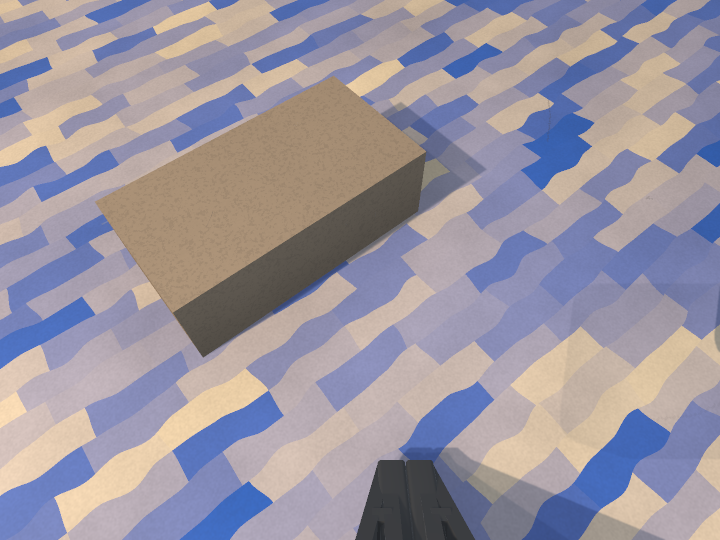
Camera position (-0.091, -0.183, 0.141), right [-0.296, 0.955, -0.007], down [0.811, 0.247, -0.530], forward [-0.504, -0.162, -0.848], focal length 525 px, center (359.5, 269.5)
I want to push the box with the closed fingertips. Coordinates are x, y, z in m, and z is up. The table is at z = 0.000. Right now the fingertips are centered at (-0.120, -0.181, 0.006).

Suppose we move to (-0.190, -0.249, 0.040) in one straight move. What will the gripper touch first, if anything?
The box
